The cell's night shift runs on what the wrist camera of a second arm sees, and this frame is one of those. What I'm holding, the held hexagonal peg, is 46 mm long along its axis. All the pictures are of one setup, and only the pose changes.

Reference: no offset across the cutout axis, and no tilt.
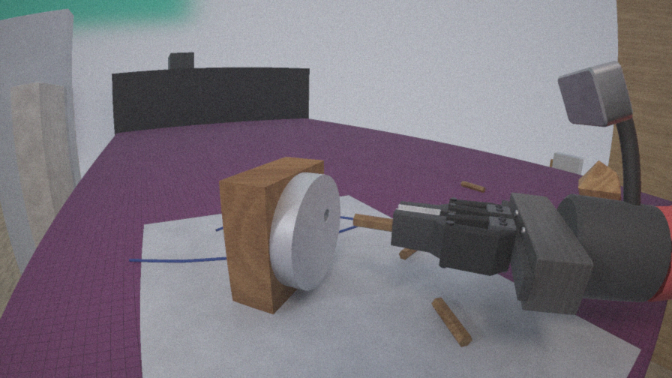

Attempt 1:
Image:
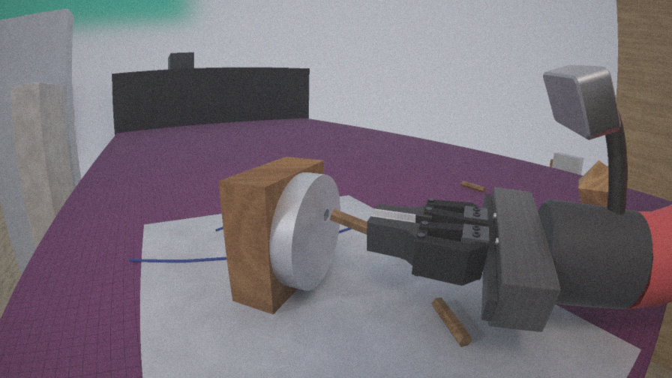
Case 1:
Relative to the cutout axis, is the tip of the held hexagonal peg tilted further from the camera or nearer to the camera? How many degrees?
8 deg nearer
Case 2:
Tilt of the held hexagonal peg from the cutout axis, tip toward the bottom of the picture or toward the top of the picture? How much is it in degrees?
12 deg up
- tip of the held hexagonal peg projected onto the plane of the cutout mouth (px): (324, 213)

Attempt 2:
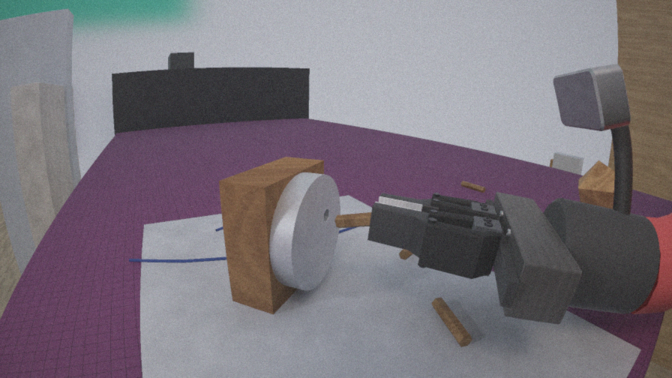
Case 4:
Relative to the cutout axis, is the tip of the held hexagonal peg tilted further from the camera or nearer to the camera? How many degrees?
15 deg further
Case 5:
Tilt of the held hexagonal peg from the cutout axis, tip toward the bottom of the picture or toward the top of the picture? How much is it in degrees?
11 deg down
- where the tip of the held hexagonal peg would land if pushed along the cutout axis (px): (322, 219)

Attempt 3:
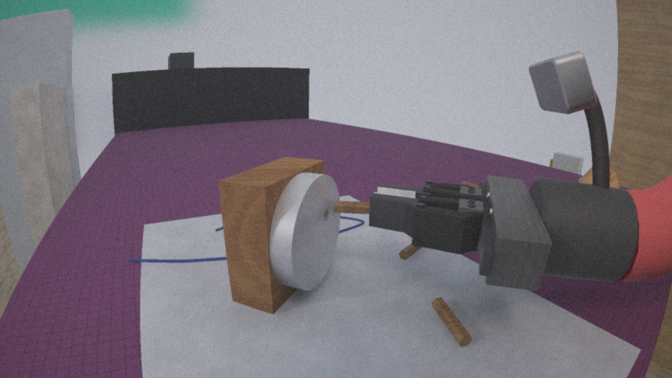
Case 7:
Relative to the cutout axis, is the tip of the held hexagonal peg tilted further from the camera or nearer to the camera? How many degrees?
16 deg nearer
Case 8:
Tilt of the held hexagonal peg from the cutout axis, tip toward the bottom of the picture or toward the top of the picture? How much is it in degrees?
6 deg down
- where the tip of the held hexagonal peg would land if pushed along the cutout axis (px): (330, 206)

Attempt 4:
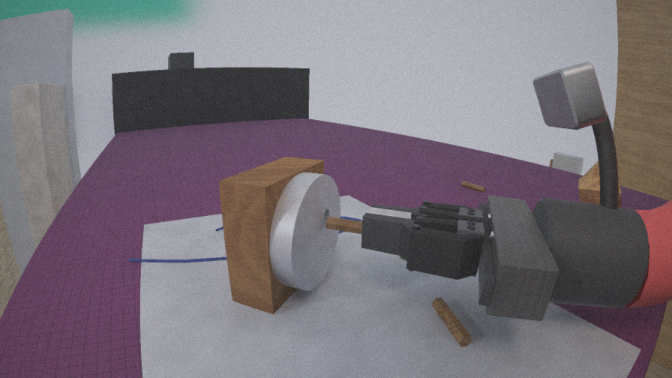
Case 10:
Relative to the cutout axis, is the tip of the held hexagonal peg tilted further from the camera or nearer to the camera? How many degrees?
1 deg further
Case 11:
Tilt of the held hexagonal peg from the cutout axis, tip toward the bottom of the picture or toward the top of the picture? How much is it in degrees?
1 deg down
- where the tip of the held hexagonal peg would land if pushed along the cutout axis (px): (325, 222)
